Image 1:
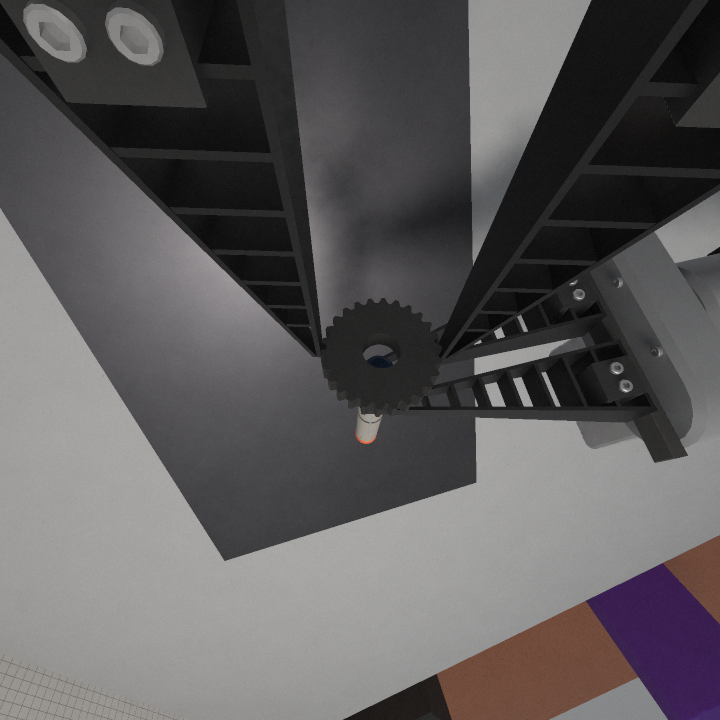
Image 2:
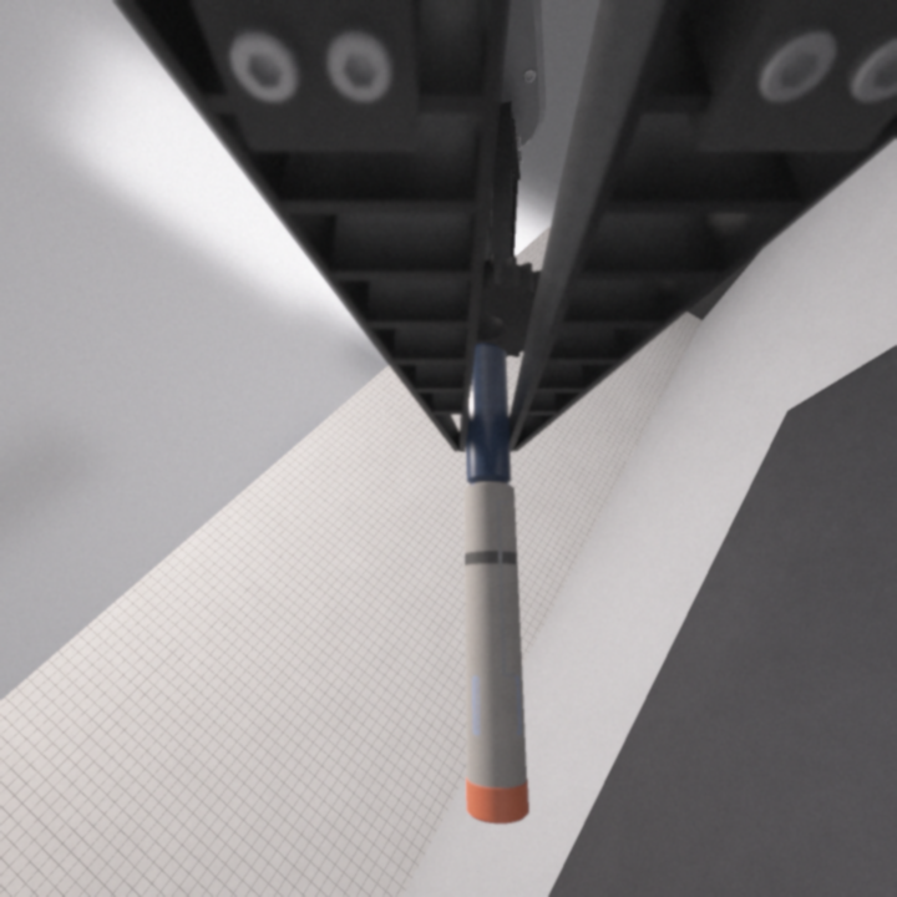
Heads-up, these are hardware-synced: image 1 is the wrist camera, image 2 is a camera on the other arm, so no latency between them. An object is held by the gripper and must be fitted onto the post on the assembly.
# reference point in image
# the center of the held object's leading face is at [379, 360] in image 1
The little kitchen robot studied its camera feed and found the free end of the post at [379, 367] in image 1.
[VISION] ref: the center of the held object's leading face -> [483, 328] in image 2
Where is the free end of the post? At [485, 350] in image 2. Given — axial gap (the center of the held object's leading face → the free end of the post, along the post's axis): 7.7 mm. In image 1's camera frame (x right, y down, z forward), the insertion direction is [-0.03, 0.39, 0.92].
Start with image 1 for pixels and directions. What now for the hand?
It's lined up and straight, so slide it straight on.
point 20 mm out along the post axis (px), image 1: [383, 346]
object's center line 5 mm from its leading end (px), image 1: [380, 355]
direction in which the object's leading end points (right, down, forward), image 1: [-0.03, 0.39, 0.92]
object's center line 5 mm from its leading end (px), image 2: [483, 314]
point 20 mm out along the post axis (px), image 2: [483, 293]
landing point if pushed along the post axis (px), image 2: [484, 351]
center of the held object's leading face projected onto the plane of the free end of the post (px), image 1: [378, 368]
